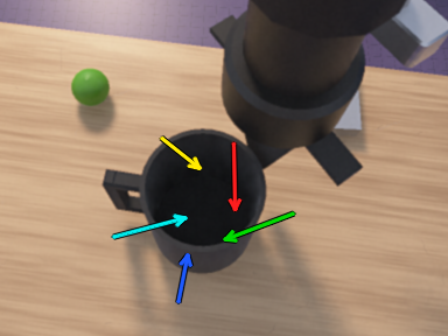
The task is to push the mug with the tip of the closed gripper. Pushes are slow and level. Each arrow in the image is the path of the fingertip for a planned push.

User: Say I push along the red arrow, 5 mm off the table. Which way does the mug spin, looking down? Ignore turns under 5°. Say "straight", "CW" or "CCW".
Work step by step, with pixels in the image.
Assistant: The push goes from (233, 143) to (235, 209).
In the image, it goes mostly down.
The center of mass is at (195, 207). Projected to the push's height, it's at (195, 219).
The push's line passes right of the center of mass.
Pushing down, right of the center of mass, turns it clockwise.
Answer: CW
